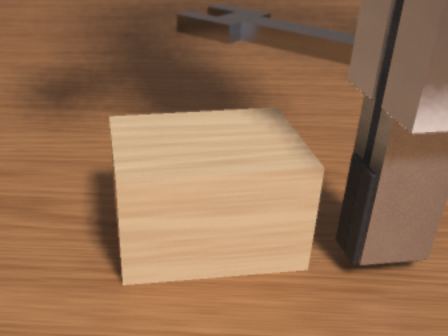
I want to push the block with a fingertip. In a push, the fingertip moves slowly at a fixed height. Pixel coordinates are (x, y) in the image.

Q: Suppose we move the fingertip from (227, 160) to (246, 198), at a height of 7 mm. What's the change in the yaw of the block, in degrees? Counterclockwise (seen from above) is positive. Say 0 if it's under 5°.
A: -13
